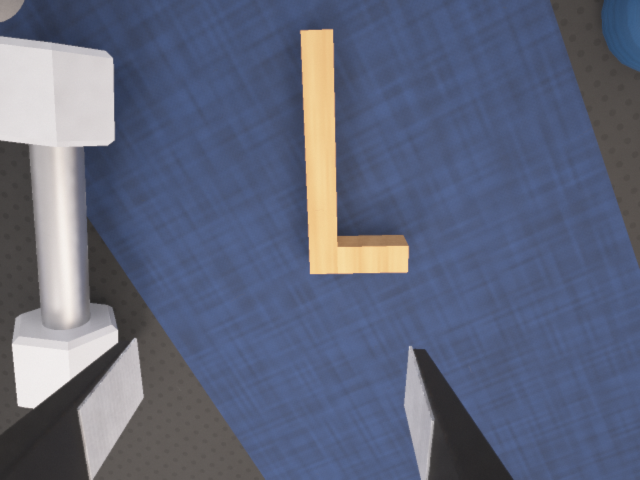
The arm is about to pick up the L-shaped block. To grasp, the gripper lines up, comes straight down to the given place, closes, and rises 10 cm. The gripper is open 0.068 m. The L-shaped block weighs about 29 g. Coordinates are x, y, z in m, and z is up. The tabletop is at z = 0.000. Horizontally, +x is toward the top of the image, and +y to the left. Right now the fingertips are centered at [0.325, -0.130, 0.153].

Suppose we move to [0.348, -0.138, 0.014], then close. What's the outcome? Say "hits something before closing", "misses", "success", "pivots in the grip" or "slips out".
success

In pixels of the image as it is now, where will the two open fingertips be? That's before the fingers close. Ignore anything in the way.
[256, 181] and [385, 184]

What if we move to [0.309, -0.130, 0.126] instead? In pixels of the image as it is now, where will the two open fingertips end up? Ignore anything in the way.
[180, 363] and [390, 369]

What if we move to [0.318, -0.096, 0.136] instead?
[53, 355] and [281, 361]

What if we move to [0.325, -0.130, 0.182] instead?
[82, 450] and [429, 461]

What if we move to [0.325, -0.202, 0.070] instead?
[387, 259] and [549, 263]
